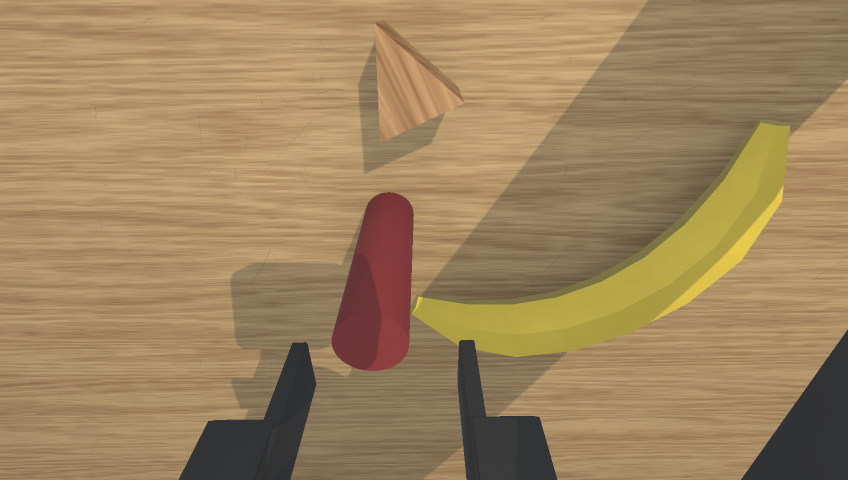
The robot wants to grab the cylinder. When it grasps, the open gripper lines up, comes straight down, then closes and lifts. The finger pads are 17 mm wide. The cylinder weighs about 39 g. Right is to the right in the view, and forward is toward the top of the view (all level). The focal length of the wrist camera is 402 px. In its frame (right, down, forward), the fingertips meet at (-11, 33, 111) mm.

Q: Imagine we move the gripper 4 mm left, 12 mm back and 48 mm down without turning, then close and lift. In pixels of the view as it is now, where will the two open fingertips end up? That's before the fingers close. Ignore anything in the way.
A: (336, 290) and (437, 289)

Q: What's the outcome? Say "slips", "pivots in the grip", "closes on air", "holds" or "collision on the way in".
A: holds
